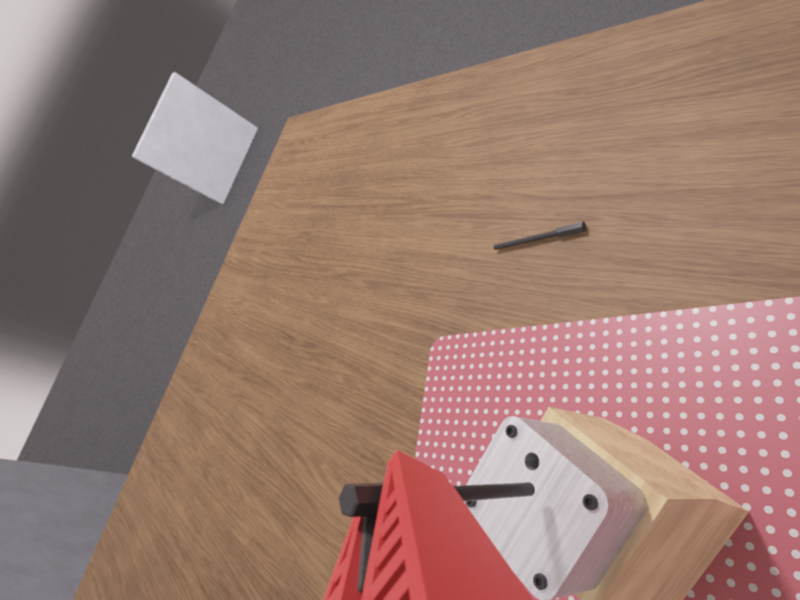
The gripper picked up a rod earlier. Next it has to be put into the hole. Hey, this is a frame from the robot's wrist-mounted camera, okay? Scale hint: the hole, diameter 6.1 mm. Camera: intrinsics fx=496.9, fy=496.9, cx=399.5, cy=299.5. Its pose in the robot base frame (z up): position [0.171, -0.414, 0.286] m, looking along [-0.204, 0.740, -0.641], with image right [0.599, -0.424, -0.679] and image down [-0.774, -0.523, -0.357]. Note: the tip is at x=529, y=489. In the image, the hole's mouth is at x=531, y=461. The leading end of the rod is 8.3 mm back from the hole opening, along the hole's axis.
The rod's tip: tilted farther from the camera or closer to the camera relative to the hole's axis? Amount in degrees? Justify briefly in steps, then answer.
Tip at x=529, y=489
50 mm back along its center line: x=415, y=496
If it were straight, that would be at x=416, y=487
The difference has a component of 1.4 px farther from the camera
At about 2.71 px/mm, that's 1.4 / 2.71 = 0.5 mm
Its back end leans asin(0.5 / 50) = 1° that way, so its tip points closer to the camera
So: closer, 1°

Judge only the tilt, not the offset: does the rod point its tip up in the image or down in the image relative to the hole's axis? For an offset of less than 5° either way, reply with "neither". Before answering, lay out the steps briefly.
Tip at x=529, y=489
50 mm back along its center line: x=415, y=496
If it were straight, that would be at x=416, y=487
The difference has a component of 9.2 px down in the image
At about 4.17 px/mm, that's 9.2 / 4.17 = 2.2 mm
Its back end leans asin(2.2 / 50) = 3° that way, so its tip points up in the image
So: neither

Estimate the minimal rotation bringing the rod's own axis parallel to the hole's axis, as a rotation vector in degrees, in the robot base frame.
[-1, 2, 0]

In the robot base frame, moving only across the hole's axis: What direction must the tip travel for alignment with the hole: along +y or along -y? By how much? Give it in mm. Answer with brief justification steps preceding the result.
Move down in the image ≈ -8.7 mm, along [-0.69, -0.71, -0.10]
Move farther from the camera ≈ 4.2 mm, along [-0.71, 0.70, -0.08]
y: -8.7 × -0.71 + 4.2 × 0.7 = 9.1 mm
So: +y, 9.1 mm

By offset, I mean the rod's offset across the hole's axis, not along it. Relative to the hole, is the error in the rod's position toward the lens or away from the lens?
Toward the lens
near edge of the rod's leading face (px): x=535, y=489
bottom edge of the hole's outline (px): x=532, y=470
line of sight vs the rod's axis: 35°
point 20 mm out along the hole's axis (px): x=495, y=458
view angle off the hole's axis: 34°
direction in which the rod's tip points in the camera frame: [0.75, 0.20, 0.63]
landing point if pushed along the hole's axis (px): x=543, y=489
